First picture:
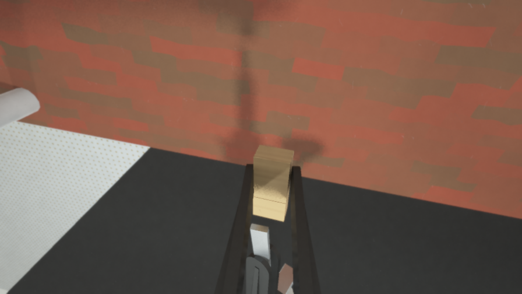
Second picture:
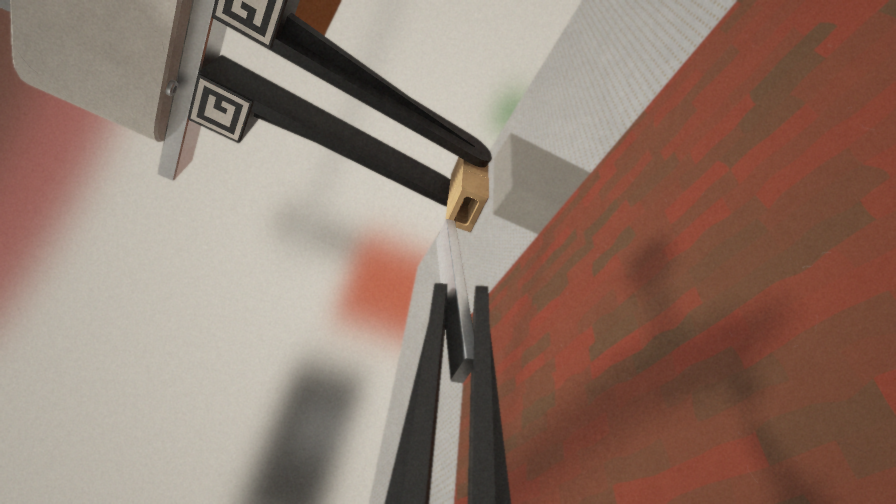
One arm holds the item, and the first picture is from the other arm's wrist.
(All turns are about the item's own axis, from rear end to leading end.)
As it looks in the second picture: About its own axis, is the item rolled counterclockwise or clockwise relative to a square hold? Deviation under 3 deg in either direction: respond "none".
Clockwise
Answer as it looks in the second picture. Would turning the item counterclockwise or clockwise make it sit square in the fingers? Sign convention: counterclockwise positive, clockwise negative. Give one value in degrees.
20
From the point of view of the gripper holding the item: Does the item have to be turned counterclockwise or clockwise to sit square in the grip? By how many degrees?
Counterclockwise, 20 deg
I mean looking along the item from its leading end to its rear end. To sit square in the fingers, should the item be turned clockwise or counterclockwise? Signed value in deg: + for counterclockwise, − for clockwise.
-20
